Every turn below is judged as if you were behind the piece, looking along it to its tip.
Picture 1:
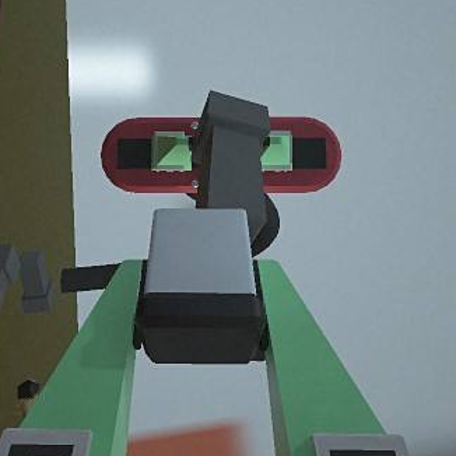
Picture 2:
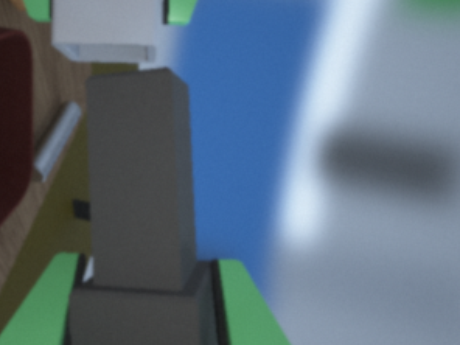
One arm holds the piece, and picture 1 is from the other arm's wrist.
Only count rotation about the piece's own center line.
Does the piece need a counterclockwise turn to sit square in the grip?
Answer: No
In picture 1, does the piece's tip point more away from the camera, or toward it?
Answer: Toward
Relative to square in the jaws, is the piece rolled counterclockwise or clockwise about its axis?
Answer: Counterclockwise
